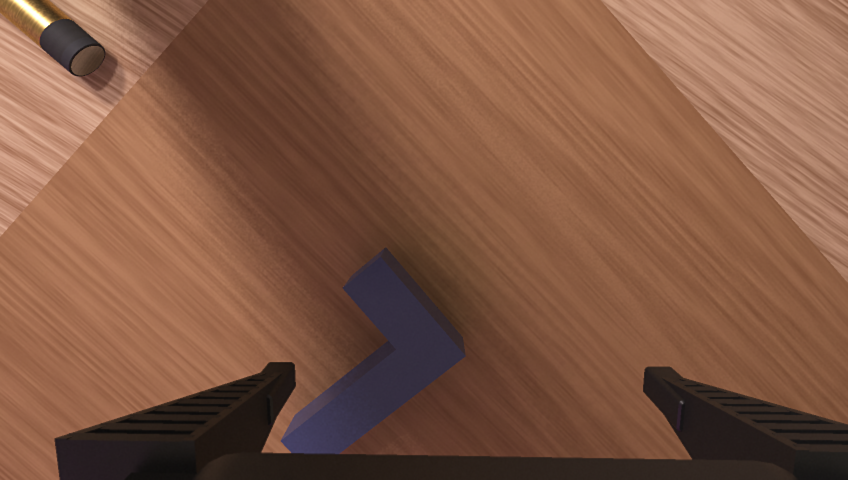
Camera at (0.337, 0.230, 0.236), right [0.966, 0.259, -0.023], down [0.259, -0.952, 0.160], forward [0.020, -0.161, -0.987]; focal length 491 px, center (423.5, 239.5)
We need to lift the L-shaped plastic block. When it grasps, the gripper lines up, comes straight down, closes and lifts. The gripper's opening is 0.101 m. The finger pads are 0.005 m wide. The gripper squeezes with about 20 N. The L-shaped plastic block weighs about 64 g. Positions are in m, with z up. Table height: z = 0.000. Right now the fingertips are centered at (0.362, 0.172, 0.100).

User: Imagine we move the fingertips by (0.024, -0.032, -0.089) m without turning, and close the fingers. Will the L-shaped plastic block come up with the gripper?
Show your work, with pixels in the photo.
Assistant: Open fingertips: (380, 368) and (590, 370)
Their height above the table: 0.011 m
Way in: a finger hits the L-shaped plastic block at (374, 371).
Answer: No.
